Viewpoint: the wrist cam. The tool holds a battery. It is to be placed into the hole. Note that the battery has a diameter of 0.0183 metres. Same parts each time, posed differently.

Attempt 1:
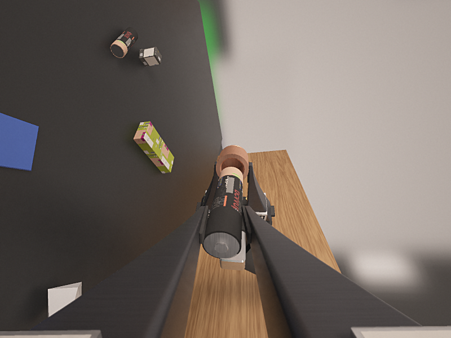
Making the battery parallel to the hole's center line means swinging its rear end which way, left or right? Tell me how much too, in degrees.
0.0°
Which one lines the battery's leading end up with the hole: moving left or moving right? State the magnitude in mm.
left, 0.3 mm
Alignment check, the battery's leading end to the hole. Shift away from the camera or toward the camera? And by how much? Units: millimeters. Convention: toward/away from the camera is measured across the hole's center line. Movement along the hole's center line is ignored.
away, 1.7 mm
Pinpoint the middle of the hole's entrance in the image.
(232, 169)

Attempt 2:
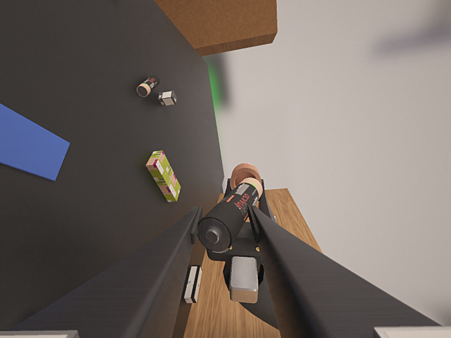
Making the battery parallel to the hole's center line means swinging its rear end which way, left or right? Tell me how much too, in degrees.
right, 17.3°
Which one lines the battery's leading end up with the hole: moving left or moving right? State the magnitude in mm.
left, 4.2 mm
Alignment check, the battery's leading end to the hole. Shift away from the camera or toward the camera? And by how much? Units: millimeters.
away, 2.6 mm
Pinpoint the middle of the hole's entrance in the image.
(245, 183)

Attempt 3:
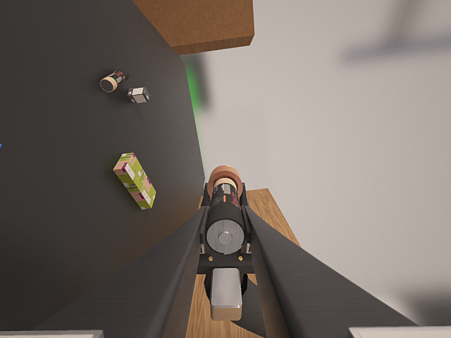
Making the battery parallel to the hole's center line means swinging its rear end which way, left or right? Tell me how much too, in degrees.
0.0°
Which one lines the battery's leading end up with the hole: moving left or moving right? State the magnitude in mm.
0.0 mm
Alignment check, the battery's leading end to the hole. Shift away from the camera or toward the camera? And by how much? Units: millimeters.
0.0 mm
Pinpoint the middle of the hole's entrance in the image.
(224, 188)

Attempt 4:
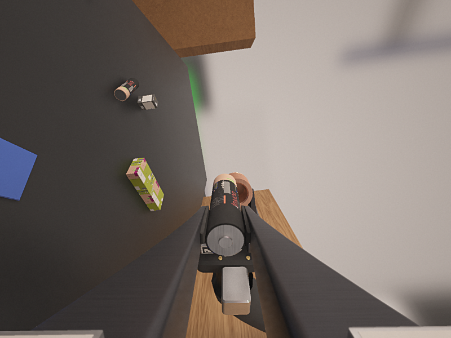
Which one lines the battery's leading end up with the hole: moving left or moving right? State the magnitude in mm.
right, 9.2 mm
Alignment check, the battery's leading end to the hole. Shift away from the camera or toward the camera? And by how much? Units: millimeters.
away, 15.2 mm
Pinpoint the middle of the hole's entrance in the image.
(236, 193)

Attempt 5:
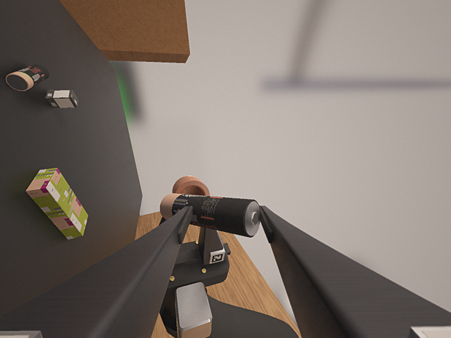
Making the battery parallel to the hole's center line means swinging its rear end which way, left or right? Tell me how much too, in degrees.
left, 34.3°
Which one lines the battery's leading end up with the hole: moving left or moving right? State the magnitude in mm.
right, 17.0 mm
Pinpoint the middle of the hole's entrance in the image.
(192, 198)

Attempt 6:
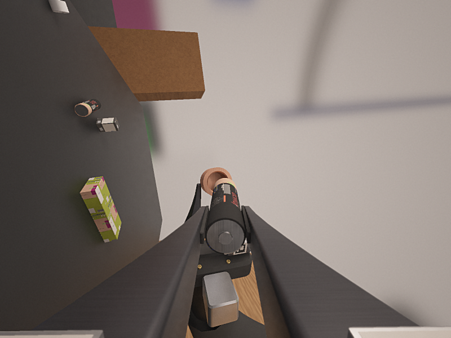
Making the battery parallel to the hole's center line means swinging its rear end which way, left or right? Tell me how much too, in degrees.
right, 14.7°
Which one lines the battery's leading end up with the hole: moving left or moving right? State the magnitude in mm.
right, 1.3 mm
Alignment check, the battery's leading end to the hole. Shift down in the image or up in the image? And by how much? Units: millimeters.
up, 4.0 mm
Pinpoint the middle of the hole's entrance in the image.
(218, 182)

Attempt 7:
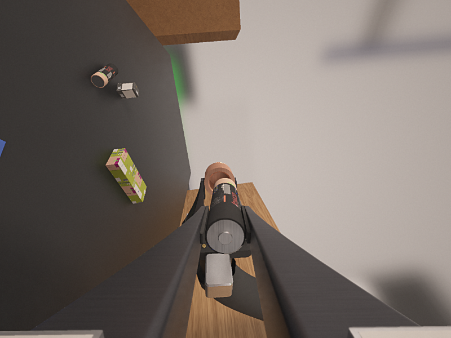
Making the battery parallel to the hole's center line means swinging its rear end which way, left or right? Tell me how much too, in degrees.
right, 4.4°
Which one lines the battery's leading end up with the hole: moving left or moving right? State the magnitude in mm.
left, 3.3 mm
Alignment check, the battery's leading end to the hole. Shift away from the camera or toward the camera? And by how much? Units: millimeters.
away, 2.1 mm
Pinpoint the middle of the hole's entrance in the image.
(219, 182)
